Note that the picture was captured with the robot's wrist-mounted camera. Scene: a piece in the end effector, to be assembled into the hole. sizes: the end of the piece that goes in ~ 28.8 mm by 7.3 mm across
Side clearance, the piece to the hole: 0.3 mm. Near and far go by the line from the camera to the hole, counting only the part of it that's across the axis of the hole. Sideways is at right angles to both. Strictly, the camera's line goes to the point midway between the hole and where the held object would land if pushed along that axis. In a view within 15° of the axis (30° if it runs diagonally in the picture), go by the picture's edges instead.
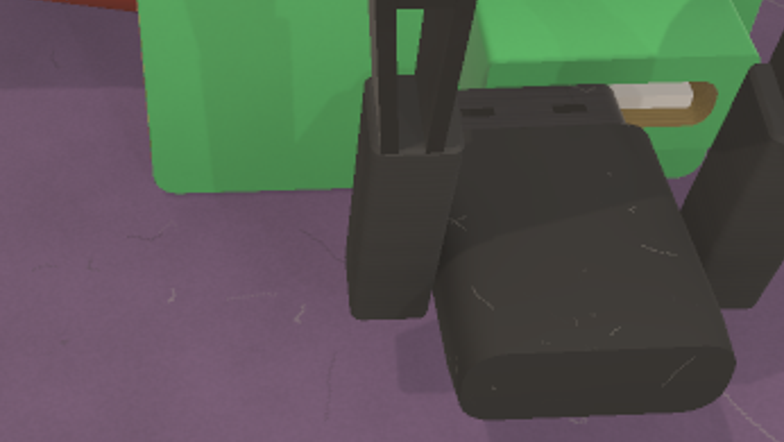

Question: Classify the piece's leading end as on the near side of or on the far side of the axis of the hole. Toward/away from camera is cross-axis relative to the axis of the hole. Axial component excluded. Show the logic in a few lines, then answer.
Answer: Tip at (511, 107), hole at (613, 106)
Gap along the axis ≈ 0.7 mm
Pushed straight in, it lands at (510, 104)
Its miss has a component of 37.3 px to the near side
Scale that way ≈ 5.31 px/mm
Offset = 37.3 / 5.31 = 7.0 mm
Final answer: near side

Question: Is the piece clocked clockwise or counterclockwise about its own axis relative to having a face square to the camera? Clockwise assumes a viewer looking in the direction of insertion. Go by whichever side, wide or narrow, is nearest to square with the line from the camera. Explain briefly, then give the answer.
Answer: Across its tip, its midline runs from (411, 111) to (612, 102)
Square to the camera, that would run from (415, 141) to (613, 71)
So it's rolled about 22° clockwise
Final answer: clockwise

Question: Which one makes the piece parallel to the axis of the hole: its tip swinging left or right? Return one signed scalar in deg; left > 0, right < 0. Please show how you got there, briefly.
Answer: Tip at (511, 107)
50 mm back along its center line: (591, 371)
If it were straight, that would be at (584, 374)
The difference has a component of 8.2 px right
At about 8.92 px/mm, that's 8.2 / 8.92 = 0.9 mm
Its tail end leans asin(0.9 / 50) = 1° that way, so its tip points left
Final answer: -1

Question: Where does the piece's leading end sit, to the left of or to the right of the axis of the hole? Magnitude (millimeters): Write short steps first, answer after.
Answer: Tip at (511, 107), hole at (613, 106)
Gap along the axis ≈ 0.7 mm
Pushed straight in, it lands at (510, 104)
Its miss has a component of 96.8 px left
Scale that way ≈ 7.34 px/mm
Offset = 96.8 / 7.34 = 13.2 mm
Final answer: 13.2 mm left

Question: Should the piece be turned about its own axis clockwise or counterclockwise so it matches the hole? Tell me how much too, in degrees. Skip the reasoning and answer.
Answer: 0°

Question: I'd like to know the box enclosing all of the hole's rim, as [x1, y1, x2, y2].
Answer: [511, 81, 717, 131]

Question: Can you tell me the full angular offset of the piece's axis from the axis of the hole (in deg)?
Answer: 1

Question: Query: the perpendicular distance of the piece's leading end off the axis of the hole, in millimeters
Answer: 14.9
